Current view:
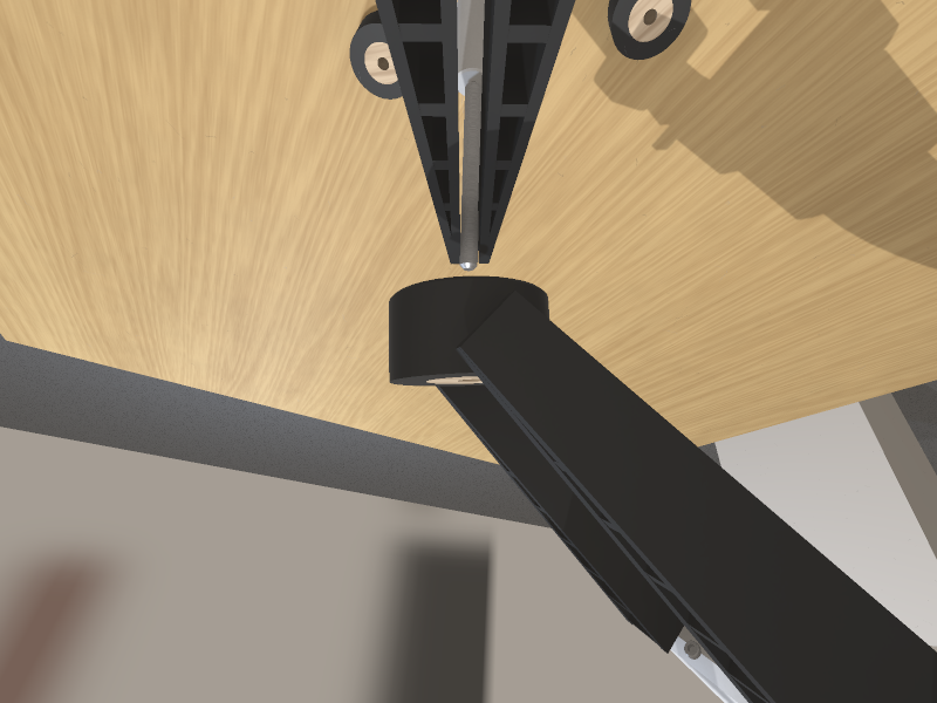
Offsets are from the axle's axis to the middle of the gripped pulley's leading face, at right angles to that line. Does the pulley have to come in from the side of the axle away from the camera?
No
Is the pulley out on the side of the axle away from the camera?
No
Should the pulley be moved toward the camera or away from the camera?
away from the camera
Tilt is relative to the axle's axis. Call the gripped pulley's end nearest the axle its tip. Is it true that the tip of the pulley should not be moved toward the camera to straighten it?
No
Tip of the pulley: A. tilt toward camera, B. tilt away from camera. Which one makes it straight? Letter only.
A
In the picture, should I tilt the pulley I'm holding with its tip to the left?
No
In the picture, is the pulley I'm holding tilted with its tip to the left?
Yes
